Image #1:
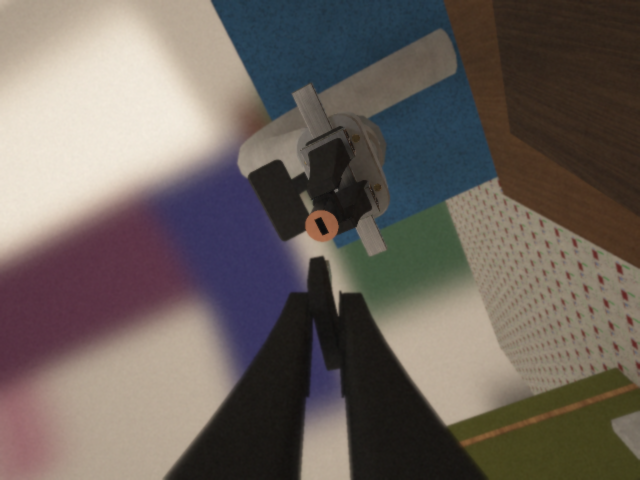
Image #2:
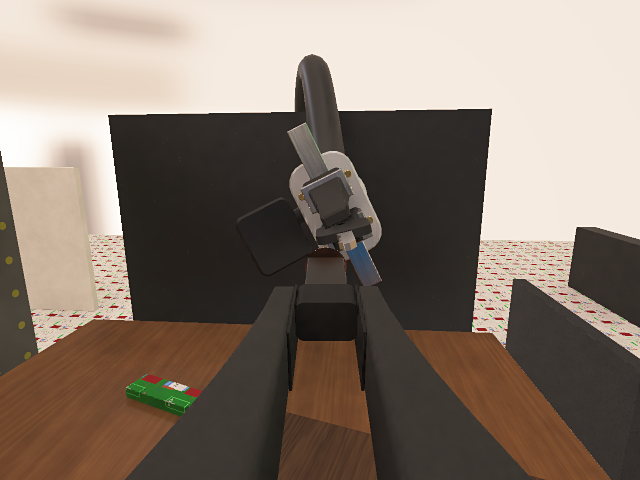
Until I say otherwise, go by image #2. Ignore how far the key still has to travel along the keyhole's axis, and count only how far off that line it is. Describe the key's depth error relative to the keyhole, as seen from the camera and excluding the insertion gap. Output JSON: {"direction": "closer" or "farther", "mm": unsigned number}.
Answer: {"direction": "farther", "mm": 1}
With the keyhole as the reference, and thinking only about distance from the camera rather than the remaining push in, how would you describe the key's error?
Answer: Further from the camera than the target
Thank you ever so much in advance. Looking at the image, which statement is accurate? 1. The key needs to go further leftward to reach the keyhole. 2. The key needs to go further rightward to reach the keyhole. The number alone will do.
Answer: 1
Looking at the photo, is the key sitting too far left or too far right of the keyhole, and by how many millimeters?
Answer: Too far right, 8 mm
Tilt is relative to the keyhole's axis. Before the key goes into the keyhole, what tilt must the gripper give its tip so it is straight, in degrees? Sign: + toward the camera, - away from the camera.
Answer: -7°
